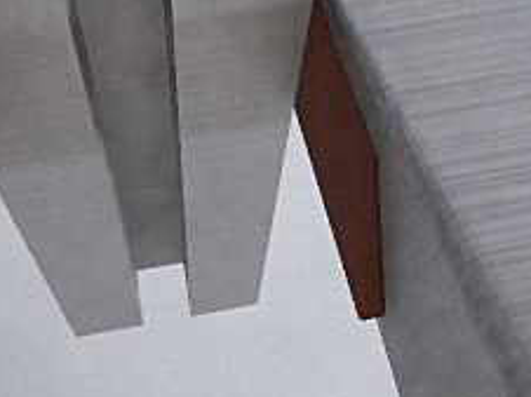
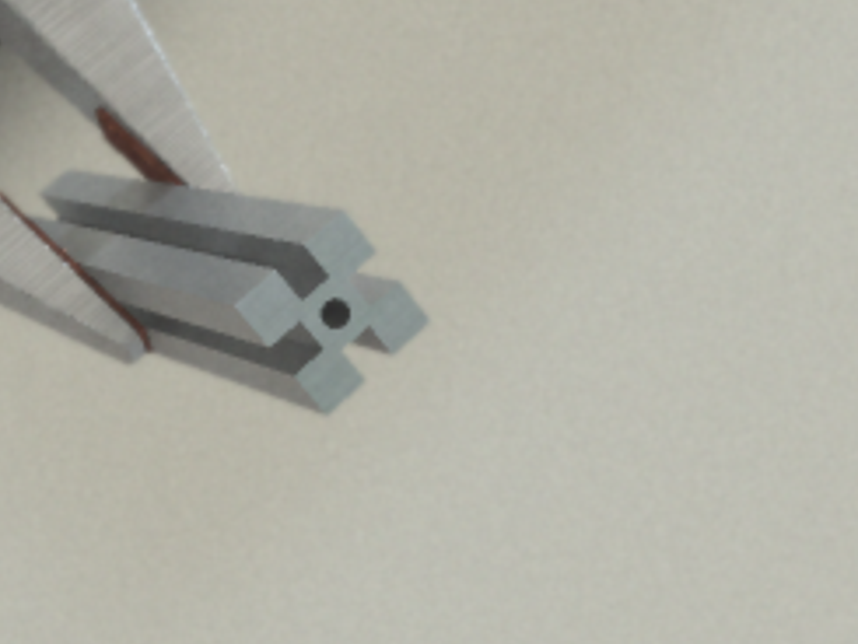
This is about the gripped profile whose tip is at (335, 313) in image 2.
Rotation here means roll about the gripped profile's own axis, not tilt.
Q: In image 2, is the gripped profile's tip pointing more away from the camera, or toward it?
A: Toward
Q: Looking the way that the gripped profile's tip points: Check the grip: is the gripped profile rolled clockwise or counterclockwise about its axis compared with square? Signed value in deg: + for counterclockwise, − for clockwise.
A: 0
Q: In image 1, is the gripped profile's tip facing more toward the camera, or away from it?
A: Away
